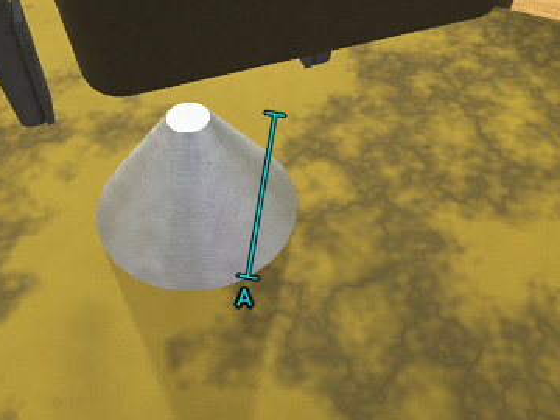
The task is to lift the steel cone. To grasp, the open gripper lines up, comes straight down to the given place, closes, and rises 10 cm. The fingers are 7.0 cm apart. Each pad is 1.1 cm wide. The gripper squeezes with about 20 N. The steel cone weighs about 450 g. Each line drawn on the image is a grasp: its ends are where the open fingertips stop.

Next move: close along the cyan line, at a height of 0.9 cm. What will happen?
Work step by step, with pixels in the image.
Open fingertips: (247, 277) and (275, 114)
Way in: clear.
The fingers overlap it by 1.6 cm from their tips.
They meet a corner or a slope.
That's too steep for friction to hold.
Answer: It slips out of the fingers as they lift.
